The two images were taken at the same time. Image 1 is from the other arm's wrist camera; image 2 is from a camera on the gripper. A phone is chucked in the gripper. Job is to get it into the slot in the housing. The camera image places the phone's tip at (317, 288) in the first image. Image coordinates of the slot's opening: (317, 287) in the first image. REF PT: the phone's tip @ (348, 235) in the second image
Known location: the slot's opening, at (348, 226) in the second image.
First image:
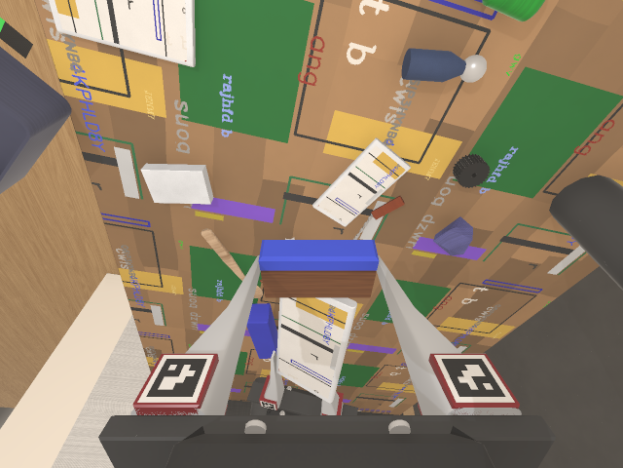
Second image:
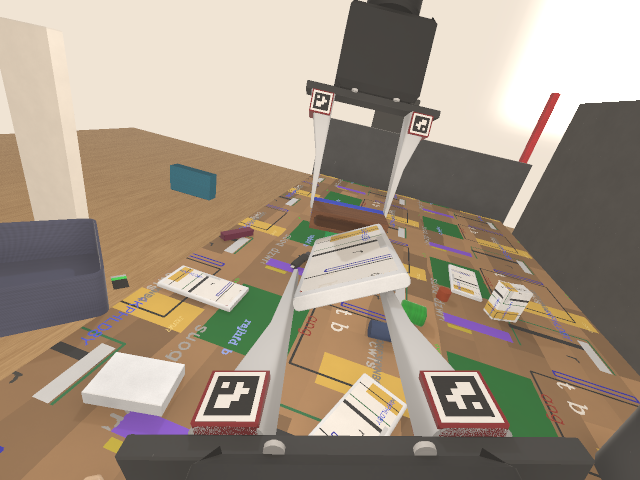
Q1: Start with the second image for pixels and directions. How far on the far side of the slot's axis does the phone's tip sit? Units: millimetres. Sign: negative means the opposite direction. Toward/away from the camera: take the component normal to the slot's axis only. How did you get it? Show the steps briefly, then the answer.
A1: The second image: tip at (348, 235), slot at (348, 226)
The first image: tip at (317, 288), slot at (317, 287)
Let g be the gap along the axis, d the offset away from the second image's camera, and s the offset to the right in the second image
s ≈ -1.4 mm
In the second image it looks 6.8 mm out along the axis: 0.41 g + 0.91 d + 0.01 s = 6.8
In the first image it looks 0.8 mm out along the axis: 0.6 g - 0.76 d + 0.26 s = 0.8
Solving: g = 7.3 mm, d = 4.2 mm
Final answer: 4.2

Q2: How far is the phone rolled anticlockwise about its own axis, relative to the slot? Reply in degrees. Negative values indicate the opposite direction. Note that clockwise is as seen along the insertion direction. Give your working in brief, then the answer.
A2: Across its tip, its midline runs from (316, 243) to (380, 227)
Matched to the slot, that would run from (315, 228) to (380, 243)
So it's rolled about 28° anticlockwise
Final answer: 28

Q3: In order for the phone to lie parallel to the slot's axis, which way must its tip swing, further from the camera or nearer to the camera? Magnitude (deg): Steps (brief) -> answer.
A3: Tip at (348, 235)
50 mm back along its center line: (348, 254)
If it were straight, that would be at (352, 269)
The difference has a component of 14.5 px nearer to the camera
At about 1.36 px/mm, that's 14.5 / 1.36 = 10.7 mm
Its rear end leans asin(10.7 / 50) = 12° that way, so its tip points further from the camera
Final answer: nearer, 12°

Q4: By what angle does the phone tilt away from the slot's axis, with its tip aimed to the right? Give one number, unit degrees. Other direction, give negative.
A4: 1

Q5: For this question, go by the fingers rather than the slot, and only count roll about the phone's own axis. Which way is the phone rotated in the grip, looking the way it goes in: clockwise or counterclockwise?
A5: counterclockwise

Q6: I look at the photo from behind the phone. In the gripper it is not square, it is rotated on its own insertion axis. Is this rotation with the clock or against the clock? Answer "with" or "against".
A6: against

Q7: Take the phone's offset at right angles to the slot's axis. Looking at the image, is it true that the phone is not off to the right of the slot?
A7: Yes

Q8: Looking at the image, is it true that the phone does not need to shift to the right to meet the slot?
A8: No

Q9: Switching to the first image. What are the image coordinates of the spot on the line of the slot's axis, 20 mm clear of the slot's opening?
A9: (317, 305)

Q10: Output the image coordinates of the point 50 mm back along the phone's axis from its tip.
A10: (310, 339)

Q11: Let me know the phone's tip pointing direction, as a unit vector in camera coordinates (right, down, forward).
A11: [0.10, -0.84, -0.53]

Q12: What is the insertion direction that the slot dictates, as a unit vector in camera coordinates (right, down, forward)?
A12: [0.00, -0.73, -0.68]

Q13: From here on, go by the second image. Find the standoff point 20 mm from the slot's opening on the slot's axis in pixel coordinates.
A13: (350, 237)

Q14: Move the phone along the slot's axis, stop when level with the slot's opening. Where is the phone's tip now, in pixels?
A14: (347, 231)

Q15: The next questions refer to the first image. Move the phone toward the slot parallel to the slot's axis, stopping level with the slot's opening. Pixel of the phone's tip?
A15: (317, 281)

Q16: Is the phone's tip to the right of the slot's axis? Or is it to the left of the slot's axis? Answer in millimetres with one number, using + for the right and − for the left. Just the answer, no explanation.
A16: 0.0

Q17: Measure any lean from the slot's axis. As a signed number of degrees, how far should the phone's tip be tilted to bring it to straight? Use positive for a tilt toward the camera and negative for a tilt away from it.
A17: +11°
